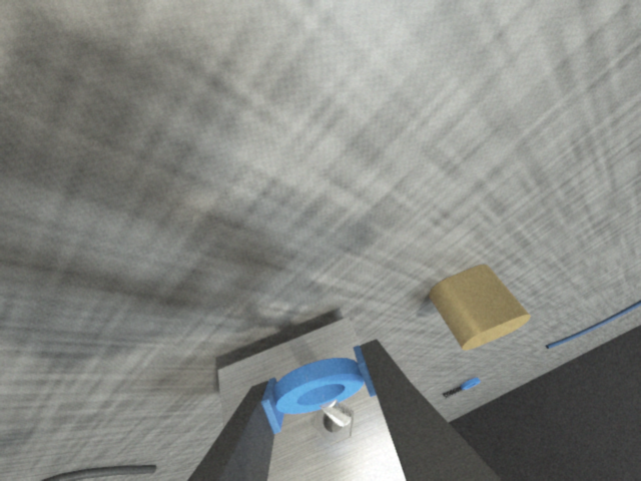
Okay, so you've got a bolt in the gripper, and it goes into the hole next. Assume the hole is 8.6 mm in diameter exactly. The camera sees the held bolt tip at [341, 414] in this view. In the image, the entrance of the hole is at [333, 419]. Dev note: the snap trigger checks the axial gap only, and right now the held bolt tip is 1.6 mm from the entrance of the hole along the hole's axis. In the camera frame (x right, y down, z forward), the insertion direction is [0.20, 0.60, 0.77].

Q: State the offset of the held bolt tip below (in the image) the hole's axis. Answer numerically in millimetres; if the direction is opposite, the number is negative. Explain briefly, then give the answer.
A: Tip at [341, 414], hole at [333, 419]
Gap along the axis ≈ 1.6 mm
Pushed straight in, it lands at [342, 415]
Its miss has a component of 3.9 px up in the image
Scale that way ≈ 2.88 px/mm
Offset = 3.9 / 2.88 = 1.4 mm
Final answer: -1.4
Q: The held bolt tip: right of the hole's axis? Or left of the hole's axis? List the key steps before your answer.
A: Tip at [341, 414], hole at [333, 419]
Gap along the axis ≈ 1.6 mm
Pushed straight in, it lands at [342, 415]
Its miss has a component of 9.0 px right
Scale that way ≈ 2.52 px/mm
Offset = 9.0 / 2.52 = 3.6 mm
Final answer: right
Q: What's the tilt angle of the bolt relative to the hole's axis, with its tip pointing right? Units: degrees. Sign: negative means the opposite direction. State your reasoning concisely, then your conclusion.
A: Tip at [341, 414]
50 mm back along its center line: [310, 375]
If it were straight, that would be at [313, 381]
The difference has a component of 3.8 px left
At about 3.62 px/mm, that's 3.8 / 3.62 = 1.0 mm
Its back end leans asin(1.0 / 50) = 1° that way, so its tip points right
Final answer: +1
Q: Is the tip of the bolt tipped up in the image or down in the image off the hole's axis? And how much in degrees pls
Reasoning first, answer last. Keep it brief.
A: Tip at [341, 414]
50 mm back along its center line: [310, 375]
If it were straight, that would be at [313, 381]
The difference has a component of 6.7 px up in the image
At about 3.92 px/mm, that's 6.7 / 3.92 = 1.7 mm
Its back end leans asin(1.7 / 50) = 2° that way, so its tip points down in the image
Final answer: 2° down
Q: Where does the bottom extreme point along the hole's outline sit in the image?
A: [333, 432]
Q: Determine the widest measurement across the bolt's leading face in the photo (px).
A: 22
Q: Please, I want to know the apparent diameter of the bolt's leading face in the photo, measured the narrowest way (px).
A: 19
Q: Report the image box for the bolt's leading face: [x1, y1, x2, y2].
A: [332, 404, 351, 426]
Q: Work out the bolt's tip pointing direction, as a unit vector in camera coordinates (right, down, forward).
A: [0.22, 0.63, 0.75]
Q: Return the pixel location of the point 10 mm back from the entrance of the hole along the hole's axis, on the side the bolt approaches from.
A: [328, 415]
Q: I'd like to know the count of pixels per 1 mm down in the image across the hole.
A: 2.9
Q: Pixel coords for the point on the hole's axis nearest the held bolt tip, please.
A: [332, 419]
